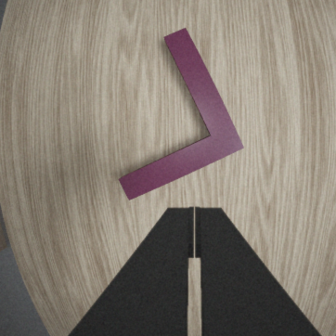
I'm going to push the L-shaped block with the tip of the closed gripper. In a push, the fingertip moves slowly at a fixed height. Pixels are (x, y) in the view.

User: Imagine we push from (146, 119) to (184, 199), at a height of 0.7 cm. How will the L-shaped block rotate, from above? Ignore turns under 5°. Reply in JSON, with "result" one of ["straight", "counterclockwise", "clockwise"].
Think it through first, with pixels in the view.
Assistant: In the view, it goes mostly down.
The center of mass is at (188, 124).
The push's line passes left of the center of mass.
Pushing down, left of the center of mass, turns it counterclockwise.
Answer: {"result": "counterclockwise"}
